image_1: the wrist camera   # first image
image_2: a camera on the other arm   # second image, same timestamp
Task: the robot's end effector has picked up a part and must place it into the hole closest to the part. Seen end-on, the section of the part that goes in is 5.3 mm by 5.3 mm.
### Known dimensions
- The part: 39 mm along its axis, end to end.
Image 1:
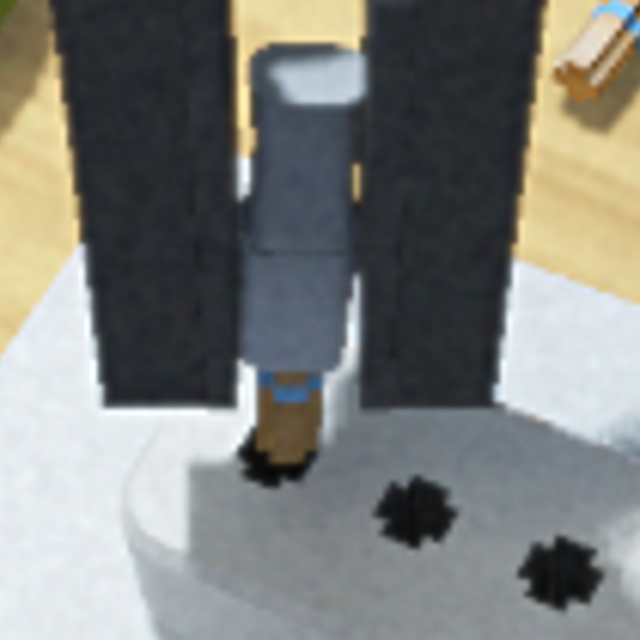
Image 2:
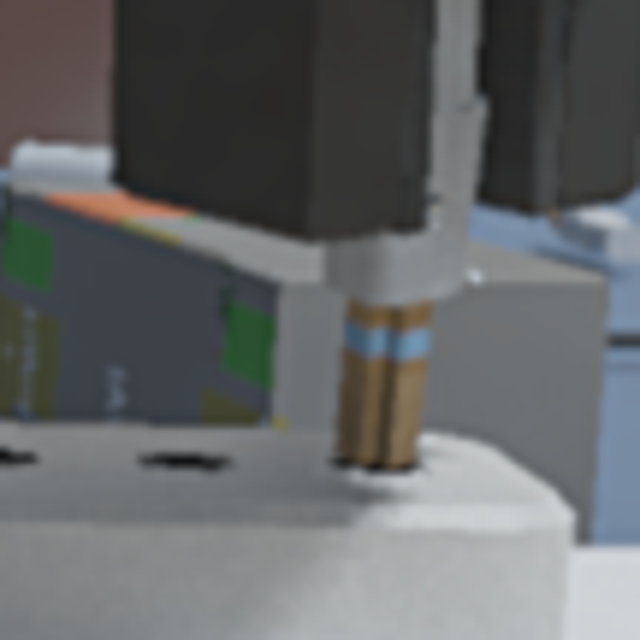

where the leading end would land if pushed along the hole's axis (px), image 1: [288, 446]
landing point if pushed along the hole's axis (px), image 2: [374, 468]
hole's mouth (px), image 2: [378, 464]
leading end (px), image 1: [287, 440]
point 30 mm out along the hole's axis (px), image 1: [242, 231]
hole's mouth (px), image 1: [276, 454]

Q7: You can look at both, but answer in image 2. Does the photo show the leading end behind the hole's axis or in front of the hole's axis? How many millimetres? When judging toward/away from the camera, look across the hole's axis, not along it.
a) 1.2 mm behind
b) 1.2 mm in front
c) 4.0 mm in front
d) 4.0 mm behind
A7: b

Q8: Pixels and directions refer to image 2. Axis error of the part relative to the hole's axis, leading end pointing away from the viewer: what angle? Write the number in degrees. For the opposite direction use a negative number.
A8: 11

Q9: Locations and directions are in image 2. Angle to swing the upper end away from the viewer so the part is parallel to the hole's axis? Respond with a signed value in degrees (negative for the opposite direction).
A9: 11

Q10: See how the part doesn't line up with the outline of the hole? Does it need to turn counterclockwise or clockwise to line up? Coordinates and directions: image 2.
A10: clockwise

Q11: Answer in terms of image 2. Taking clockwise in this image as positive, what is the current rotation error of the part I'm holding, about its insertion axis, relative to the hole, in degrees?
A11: -28°
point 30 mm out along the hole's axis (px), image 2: [408, 17]
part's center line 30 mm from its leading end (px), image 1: [302, 165]
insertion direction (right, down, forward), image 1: [0.07, 0.47, 0.88]
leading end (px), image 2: [375, 452]

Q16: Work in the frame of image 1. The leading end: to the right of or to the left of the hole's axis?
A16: right

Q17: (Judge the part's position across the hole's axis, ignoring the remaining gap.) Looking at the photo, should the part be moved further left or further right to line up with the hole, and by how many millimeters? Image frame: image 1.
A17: Further left, 1.1 mm
